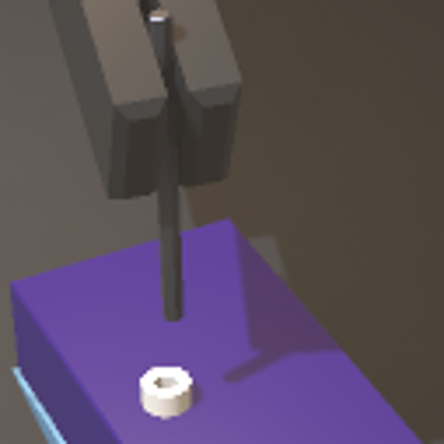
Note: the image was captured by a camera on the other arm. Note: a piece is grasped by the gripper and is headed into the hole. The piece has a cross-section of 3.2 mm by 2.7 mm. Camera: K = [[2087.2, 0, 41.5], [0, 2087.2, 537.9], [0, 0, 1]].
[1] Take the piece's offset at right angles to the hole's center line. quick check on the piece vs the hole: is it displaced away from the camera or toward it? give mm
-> toward the camera, 1.3 mm

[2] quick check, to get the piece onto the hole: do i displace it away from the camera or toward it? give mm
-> away from the camera, 1.3 mm

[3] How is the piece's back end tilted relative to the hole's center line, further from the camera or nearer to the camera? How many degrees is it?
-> 0°

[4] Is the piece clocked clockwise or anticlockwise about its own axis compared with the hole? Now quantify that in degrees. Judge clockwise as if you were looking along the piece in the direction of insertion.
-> Can't tell exactly from this view: probably between 31° clockwise and 30° anticlockwise. I'd look again from closer, or from another side.

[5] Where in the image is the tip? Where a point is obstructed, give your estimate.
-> (173, 316)

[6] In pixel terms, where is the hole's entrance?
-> (165, 381)

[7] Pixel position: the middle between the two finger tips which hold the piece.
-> (176, 152)

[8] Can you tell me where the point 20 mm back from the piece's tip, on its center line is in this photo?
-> (168, 197)

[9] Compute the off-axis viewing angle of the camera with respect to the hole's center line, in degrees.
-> 52

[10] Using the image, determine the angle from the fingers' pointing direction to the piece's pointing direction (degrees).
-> 68

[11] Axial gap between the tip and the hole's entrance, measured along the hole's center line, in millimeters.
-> 12.5 mm

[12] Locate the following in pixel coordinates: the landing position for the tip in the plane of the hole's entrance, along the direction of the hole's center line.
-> (176, 386)

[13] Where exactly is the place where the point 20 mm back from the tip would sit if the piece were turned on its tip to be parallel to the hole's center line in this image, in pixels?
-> (168, 197)
